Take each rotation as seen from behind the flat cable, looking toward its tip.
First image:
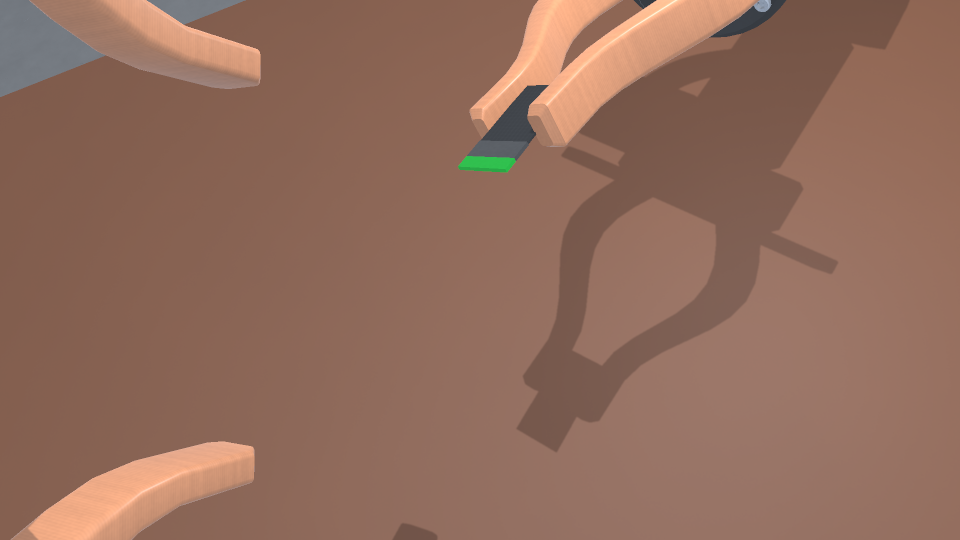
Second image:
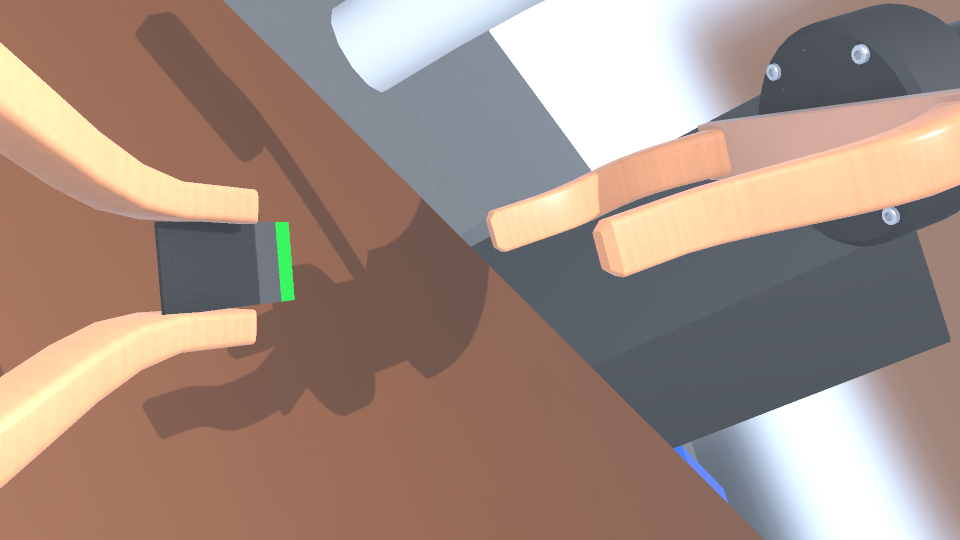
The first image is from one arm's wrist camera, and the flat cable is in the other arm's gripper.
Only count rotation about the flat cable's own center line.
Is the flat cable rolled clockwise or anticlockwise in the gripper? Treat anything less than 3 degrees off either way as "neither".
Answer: anticlockwise
